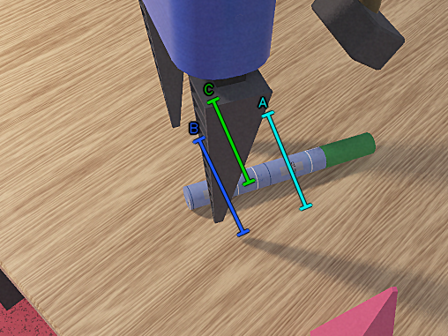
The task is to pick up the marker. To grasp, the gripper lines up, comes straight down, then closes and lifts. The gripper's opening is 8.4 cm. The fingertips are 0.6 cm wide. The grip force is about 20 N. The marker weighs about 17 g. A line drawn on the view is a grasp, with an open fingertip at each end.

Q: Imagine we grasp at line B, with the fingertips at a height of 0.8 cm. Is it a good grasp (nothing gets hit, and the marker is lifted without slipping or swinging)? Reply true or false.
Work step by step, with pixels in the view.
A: Open fingertips: (199, 139) and (243, 232)
Way in: clear.
The fingers overlap it by 0.8 cm from their tips.
Width at the pads: 1.5 cm
Once gripped, the pads press on it head-on.
Weight: about 17 g
Center of mass: (283, 169), 4.5 cm horizontally from the middle of where it's gripped
The pads can hold that.
Answer: true
